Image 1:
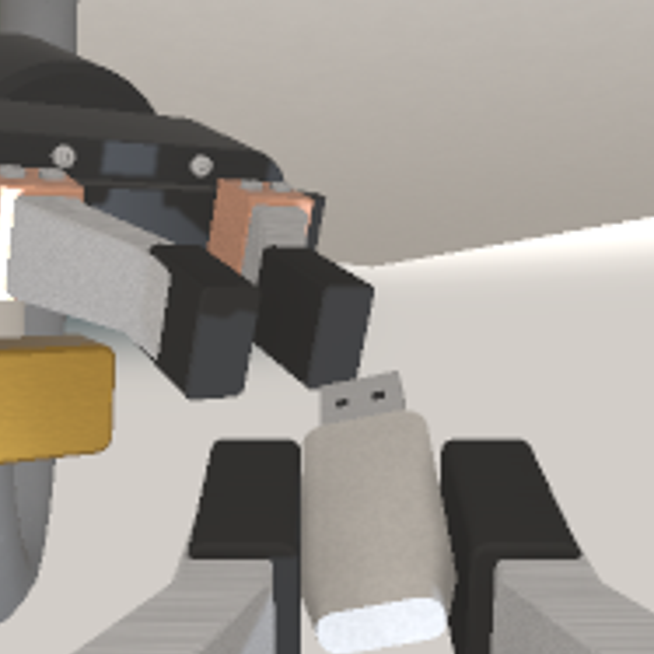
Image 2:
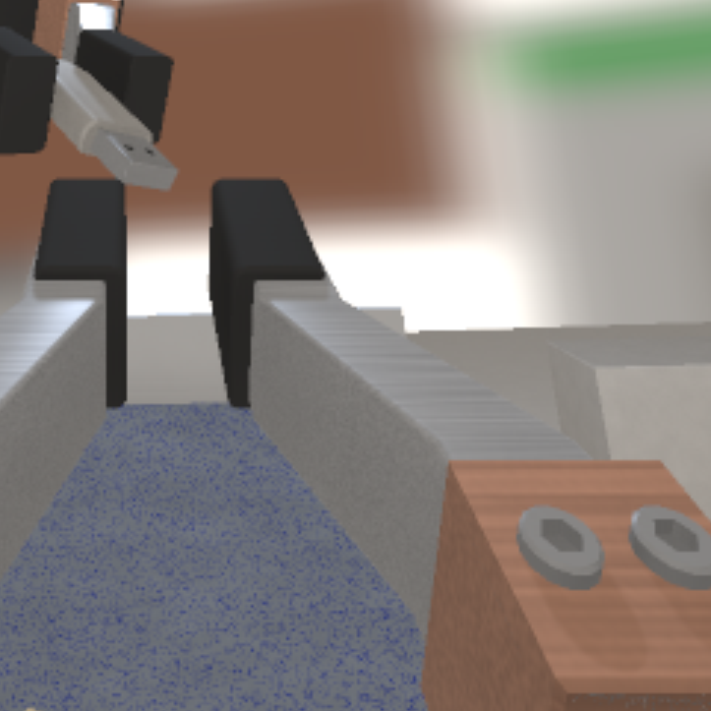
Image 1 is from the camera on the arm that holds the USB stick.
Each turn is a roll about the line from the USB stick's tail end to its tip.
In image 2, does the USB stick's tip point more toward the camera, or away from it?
toward

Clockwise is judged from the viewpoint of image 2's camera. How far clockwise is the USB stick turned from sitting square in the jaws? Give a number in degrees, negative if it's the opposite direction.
14
